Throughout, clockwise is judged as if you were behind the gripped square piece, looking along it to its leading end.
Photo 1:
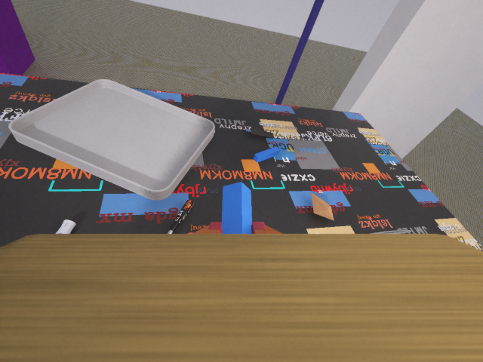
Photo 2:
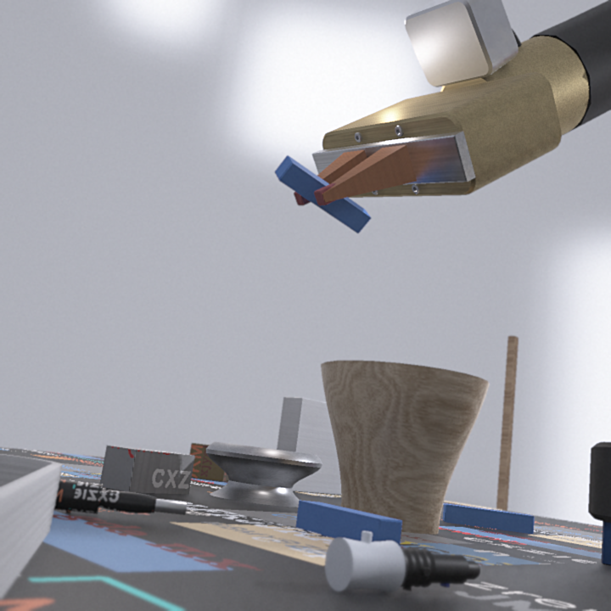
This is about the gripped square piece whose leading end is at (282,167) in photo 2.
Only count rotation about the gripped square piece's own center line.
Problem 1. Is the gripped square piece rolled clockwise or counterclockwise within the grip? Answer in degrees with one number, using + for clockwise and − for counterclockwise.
-28

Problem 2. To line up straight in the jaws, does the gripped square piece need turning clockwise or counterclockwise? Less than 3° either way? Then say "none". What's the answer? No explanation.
clockwise
